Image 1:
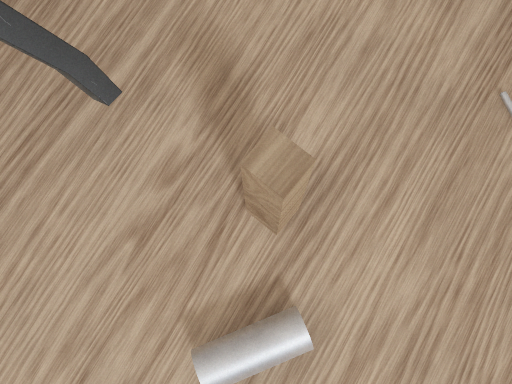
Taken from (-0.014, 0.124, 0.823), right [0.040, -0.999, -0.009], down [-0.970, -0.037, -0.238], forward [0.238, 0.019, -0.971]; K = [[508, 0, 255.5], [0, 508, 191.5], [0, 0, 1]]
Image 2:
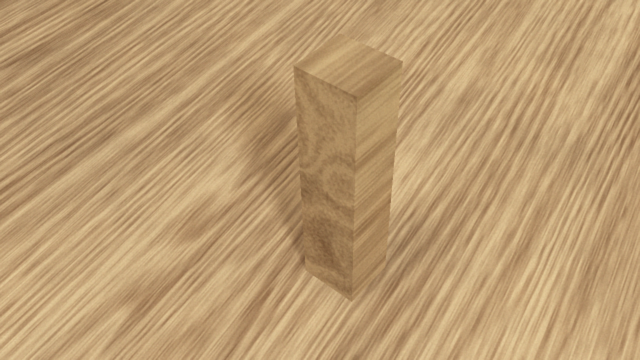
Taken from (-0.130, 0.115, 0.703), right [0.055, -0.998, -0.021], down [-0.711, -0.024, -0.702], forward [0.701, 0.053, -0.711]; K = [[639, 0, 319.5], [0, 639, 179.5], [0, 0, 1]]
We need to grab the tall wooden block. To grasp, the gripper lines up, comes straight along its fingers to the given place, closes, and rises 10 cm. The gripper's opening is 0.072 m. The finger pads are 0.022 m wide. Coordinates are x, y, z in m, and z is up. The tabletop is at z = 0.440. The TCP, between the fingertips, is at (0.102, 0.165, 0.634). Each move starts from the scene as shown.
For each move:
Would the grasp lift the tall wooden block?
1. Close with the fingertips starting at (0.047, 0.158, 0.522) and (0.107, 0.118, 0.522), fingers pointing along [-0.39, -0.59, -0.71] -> No
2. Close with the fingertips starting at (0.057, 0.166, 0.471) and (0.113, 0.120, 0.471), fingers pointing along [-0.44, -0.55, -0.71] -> No
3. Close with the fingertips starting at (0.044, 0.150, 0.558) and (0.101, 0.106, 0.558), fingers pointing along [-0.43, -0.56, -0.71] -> Yes
